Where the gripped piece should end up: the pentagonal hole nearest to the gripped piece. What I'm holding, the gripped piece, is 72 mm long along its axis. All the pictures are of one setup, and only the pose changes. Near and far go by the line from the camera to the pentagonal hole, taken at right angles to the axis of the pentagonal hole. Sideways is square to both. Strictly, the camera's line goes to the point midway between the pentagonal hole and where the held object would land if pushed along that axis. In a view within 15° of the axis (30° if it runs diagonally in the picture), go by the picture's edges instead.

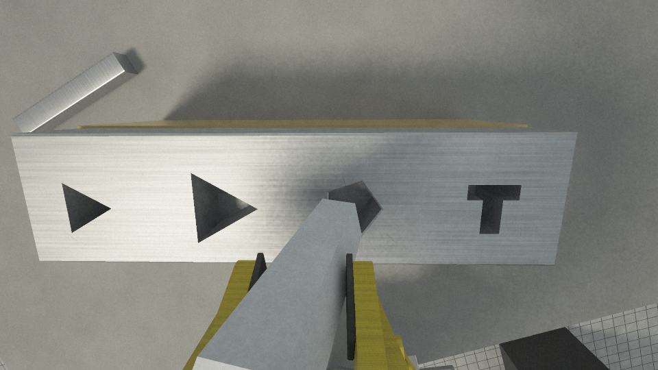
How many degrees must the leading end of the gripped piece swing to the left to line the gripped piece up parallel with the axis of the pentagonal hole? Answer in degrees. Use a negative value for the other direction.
10
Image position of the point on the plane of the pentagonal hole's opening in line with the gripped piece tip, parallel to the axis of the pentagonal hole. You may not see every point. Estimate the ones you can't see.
[336, 210]
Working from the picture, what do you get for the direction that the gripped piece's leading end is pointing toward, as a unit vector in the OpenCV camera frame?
[0.20, -0.23, 0.95]

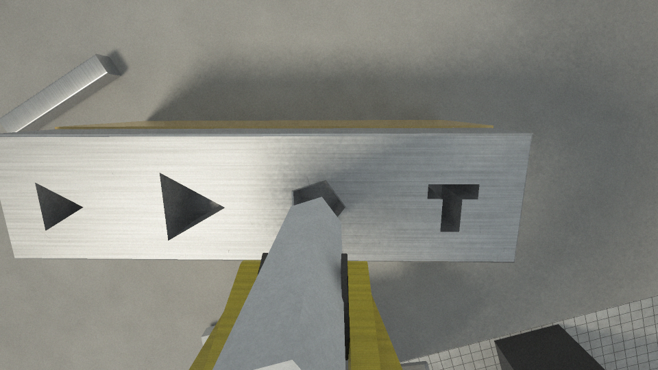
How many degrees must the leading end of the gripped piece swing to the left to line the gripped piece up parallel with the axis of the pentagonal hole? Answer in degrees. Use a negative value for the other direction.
0
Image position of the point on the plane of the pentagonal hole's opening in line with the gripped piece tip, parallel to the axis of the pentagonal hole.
[316, 208]
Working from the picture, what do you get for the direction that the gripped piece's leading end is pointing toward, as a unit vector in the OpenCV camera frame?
[0.03, -0.23, 0.97]

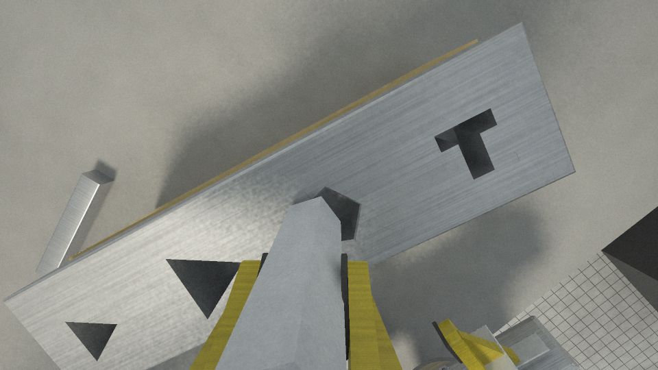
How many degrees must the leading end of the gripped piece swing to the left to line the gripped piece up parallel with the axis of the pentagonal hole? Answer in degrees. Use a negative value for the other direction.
0
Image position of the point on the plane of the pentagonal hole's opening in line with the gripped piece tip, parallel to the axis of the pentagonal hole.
[313, 219]
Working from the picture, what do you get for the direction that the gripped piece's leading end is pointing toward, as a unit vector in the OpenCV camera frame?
[0.02, -0.24, 0.97]

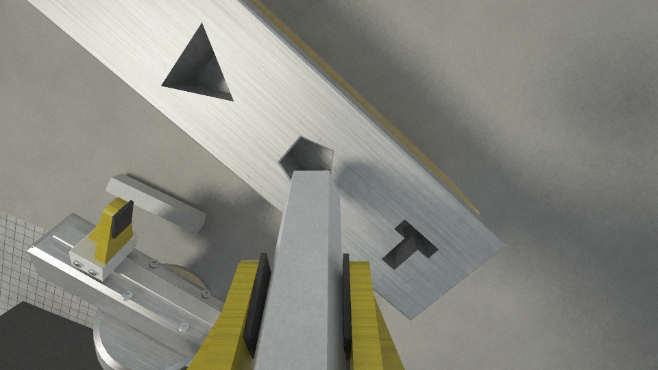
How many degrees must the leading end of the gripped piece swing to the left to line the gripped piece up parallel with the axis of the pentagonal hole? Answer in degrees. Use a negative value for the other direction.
-12
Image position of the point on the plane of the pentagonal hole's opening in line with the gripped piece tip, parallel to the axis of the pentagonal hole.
[319, 174]
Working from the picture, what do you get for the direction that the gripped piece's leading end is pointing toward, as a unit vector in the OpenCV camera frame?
[0.01, -0.55, 0.83]

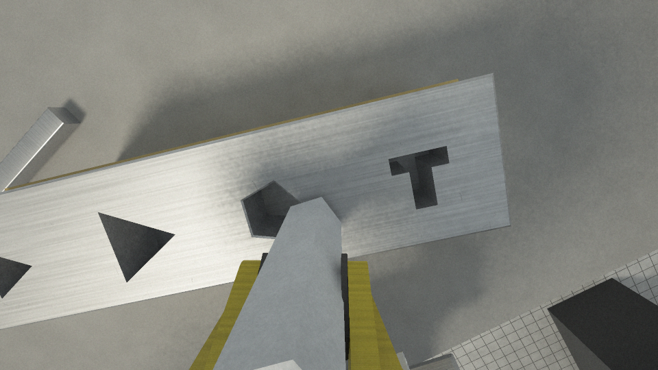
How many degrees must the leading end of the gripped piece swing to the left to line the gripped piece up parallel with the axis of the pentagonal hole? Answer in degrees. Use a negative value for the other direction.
0
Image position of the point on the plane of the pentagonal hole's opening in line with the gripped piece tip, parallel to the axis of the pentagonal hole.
[313, 220]
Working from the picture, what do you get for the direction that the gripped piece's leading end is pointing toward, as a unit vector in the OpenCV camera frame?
[0.03, -0.23, 0.97]

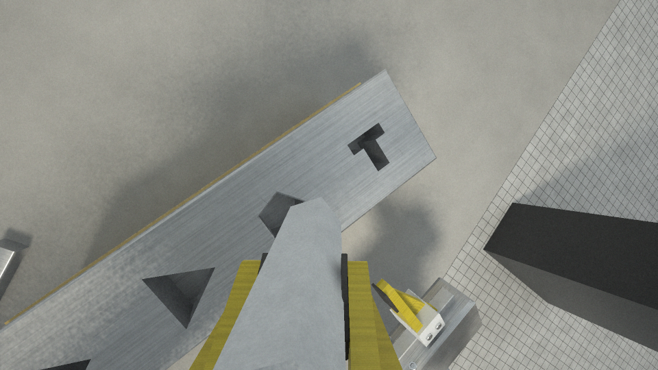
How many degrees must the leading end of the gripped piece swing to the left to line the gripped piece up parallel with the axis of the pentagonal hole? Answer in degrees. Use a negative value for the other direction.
17
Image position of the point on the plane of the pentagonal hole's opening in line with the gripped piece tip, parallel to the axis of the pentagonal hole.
[294, 208]
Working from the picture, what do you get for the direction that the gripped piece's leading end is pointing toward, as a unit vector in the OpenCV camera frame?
[0.03, -0.23, 0.97]

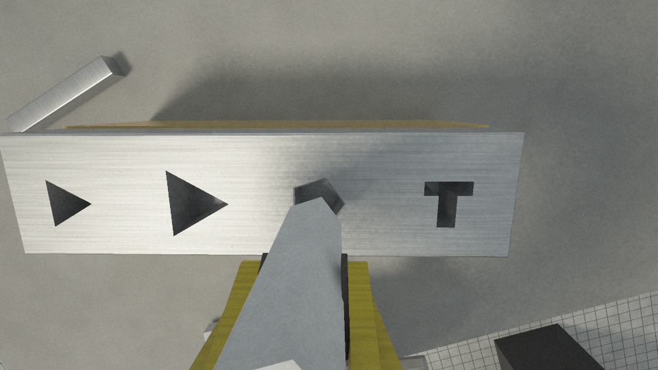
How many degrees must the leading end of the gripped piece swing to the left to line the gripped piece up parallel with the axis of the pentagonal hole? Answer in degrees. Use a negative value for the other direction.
0
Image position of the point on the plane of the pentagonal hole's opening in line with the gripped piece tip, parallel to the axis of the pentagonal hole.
[317, 204]
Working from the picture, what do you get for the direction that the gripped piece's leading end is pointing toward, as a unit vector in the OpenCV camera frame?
[0.03, -0.23, 0.97]

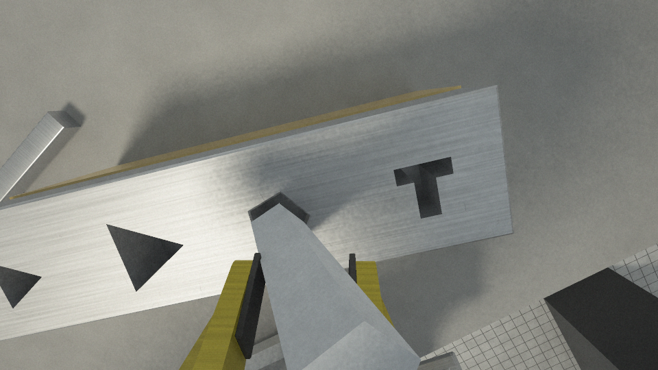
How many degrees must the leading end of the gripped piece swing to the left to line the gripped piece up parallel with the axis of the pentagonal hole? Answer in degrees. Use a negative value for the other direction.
-14
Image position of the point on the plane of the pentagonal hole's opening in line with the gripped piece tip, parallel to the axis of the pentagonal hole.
[279, 225]
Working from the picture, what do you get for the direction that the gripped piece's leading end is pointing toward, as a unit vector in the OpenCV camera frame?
[-0.29, -0.15, 0.94]
